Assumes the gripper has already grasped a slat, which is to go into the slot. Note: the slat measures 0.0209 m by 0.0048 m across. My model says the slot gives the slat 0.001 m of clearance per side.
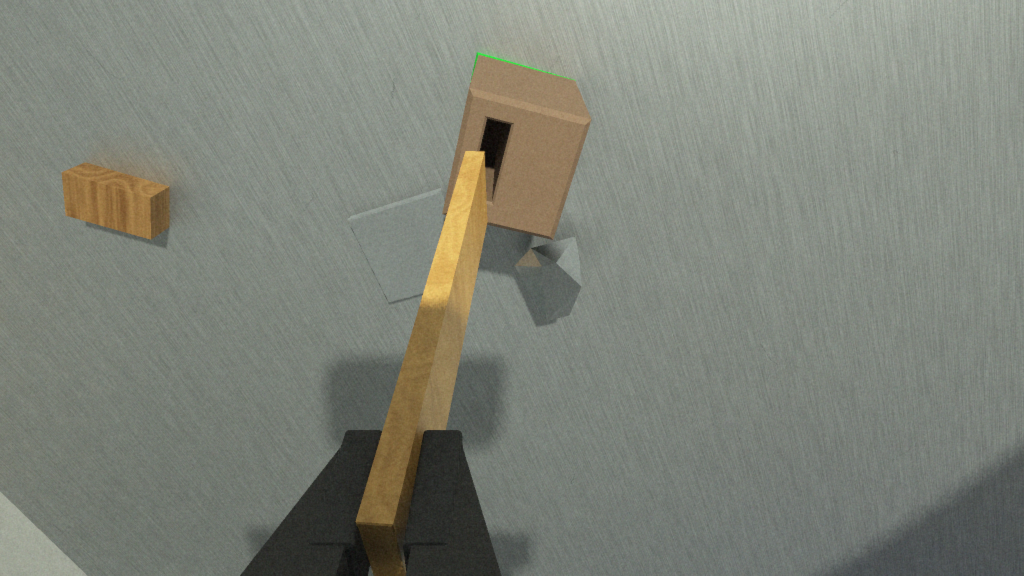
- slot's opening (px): [489, 162]
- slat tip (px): [477, 187]
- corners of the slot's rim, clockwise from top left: [487, 119], [511, 125], [491, 202], [468, 197]
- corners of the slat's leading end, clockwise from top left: [465, 150], [484, 151], [487, 221], [470, 220]
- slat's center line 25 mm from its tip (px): [463, 243]
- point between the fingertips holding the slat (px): [406, 453]
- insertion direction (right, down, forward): [0.00, -0.50, 0.87]
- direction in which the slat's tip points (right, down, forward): [0.08, -0.64, 0.76]
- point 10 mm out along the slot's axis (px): [488, 174]
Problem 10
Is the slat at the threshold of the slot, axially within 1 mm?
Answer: no
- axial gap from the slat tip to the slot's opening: 11.9 mm
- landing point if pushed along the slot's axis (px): [479, 172]
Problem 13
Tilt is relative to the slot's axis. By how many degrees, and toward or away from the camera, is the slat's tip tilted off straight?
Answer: 10 degrees, toward the camera.
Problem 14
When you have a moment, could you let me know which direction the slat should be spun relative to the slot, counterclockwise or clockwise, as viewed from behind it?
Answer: Clockwise
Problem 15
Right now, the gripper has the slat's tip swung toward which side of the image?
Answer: Right
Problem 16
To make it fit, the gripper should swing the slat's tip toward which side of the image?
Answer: Left
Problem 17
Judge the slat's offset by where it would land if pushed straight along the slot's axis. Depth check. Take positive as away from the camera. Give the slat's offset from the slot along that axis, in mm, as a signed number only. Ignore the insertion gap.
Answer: +3.1
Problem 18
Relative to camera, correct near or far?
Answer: Near
